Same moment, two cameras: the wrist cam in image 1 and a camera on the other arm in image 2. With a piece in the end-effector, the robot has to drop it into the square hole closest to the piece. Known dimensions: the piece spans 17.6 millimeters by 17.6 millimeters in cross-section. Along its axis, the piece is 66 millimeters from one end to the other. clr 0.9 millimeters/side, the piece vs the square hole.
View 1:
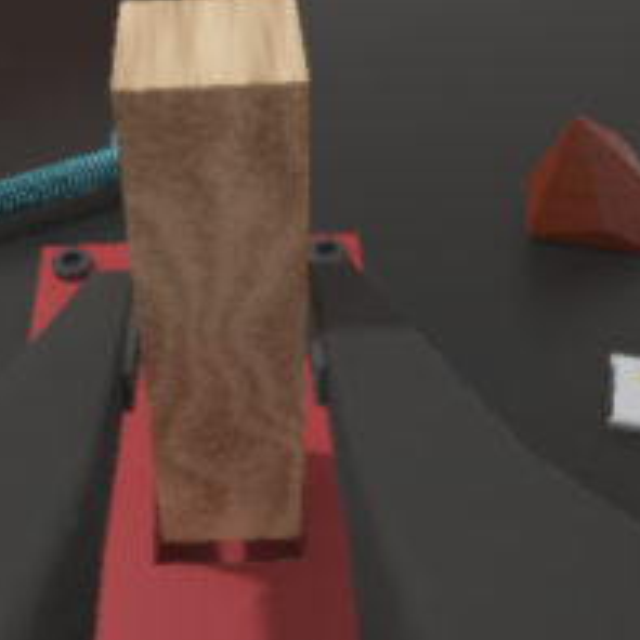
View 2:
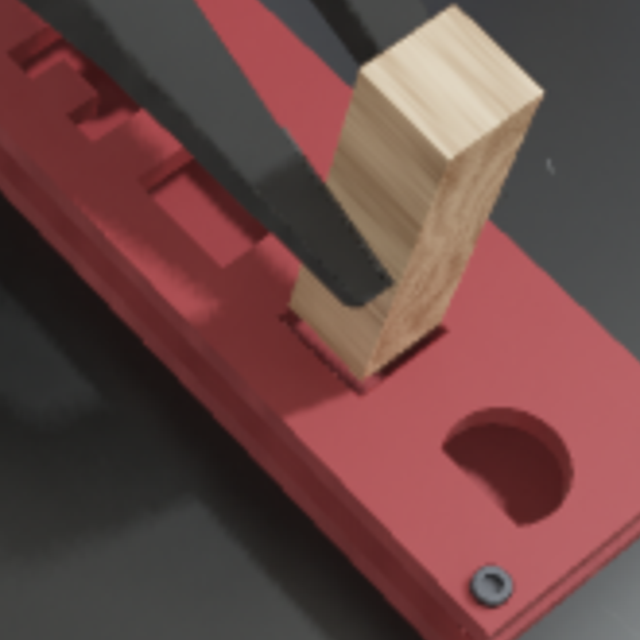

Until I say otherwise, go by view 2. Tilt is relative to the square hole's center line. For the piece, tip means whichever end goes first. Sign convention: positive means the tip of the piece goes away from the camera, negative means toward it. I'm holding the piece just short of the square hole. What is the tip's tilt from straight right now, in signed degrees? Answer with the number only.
2
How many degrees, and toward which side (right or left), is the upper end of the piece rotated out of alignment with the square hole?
3° to the right
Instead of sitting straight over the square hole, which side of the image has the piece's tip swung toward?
Left
